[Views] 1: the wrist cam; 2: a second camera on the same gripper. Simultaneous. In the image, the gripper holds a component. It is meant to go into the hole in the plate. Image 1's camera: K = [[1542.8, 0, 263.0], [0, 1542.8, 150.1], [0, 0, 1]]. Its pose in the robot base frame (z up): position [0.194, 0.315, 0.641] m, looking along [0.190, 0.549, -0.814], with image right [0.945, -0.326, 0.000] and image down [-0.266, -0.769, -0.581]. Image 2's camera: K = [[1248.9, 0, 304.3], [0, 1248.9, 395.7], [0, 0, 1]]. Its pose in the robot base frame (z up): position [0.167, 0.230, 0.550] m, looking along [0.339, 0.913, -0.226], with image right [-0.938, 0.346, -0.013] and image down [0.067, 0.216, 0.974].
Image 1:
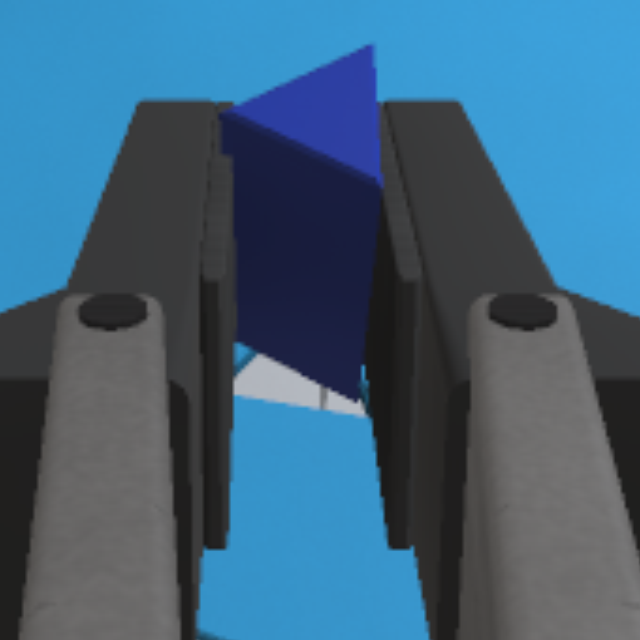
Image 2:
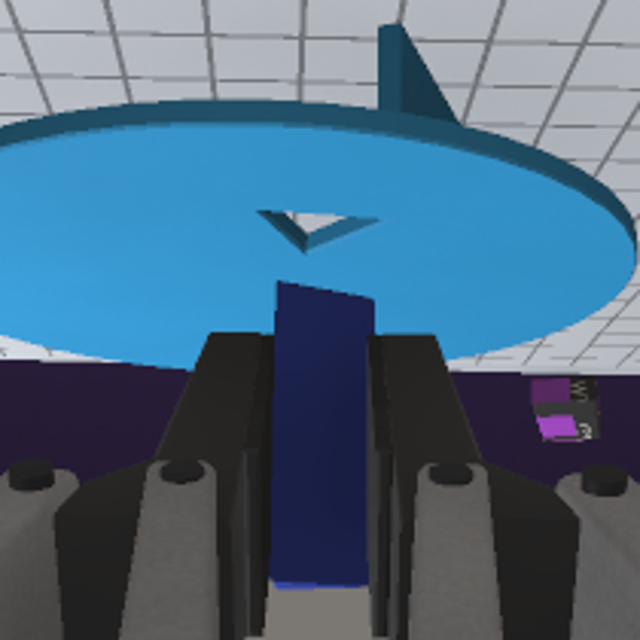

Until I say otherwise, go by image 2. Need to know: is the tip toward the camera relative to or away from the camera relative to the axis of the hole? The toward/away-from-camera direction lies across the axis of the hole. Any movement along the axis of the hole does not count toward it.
Toward
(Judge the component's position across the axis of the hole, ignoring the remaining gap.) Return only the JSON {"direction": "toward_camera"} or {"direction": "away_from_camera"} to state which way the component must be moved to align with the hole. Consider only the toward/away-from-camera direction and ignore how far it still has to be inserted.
{"direction": "away_from_camera"}
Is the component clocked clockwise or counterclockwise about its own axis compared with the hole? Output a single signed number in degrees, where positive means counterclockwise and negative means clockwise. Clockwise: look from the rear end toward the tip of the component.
-20
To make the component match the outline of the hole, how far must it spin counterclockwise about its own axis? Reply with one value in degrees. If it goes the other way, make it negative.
20
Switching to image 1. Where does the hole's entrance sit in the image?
(300, 360)
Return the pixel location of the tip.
(312, 339)
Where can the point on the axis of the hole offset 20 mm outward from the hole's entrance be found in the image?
(304, 269)
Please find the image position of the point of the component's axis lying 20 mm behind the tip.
(318, 238)
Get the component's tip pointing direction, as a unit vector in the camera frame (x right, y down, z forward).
[0.00, 0.58, 0.81]
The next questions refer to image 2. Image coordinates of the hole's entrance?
(318, 229)
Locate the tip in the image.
(310, 296)
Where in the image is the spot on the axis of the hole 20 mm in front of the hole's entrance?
(317, 362)
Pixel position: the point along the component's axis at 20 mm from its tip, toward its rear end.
(308, 436)
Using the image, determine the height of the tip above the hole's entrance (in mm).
11.3 mm
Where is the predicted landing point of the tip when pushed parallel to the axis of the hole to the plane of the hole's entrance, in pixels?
(311, 220)
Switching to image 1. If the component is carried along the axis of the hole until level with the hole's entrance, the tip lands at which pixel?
(310, 388)
